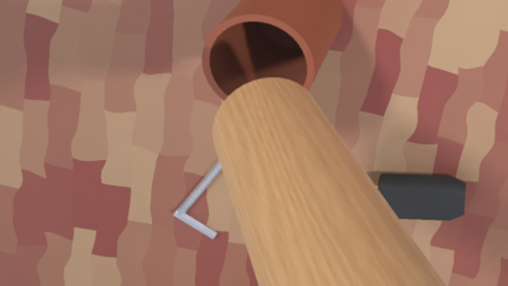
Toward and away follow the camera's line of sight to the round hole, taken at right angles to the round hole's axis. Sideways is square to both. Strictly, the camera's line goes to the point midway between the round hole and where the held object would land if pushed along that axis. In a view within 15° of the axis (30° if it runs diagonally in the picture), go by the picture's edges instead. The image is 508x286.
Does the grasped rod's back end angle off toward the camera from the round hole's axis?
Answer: Yes
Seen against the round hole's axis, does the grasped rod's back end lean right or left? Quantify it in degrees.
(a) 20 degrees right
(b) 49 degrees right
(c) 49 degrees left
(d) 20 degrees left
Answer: a
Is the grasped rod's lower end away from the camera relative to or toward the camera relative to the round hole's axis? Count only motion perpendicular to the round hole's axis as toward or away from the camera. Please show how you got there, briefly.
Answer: Tip at (267, 126), round hole at (258, 66)
Gap along the axis ≈ 23.5 mm
Pushed straight in, it lands at (289, 87)
Its miss has a component of 4.0 px away from the camera
Scale that way ≈ 2.87 px/mm
Offset = 4.0 / 2.87 = 1.4 mm
Answer: Away
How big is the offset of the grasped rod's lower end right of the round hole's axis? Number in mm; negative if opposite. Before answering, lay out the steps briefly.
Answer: Tip at (267, 126), round hole at (258, 66)
Gap along the axis ≈ 23.5 mm
Pushed straight in, it lands at (289, 87)
Its miss has a component of 37.3 px right
Scale that way ≈ 3.31 px/mm
Offset = 37.3 / 3.31 = 11.3 mm
Answer: 11.3
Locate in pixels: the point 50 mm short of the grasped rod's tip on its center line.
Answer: (313, 217)
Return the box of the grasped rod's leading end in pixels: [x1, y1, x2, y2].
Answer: [212, 77, 318, 173]
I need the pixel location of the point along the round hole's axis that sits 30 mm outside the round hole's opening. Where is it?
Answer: (224, 114)
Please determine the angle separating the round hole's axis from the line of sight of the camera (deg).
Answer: 30 degrees
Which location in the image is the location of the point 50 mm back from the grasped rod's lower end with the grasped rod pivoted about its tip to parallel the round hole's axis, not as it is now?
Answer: (199, 248)
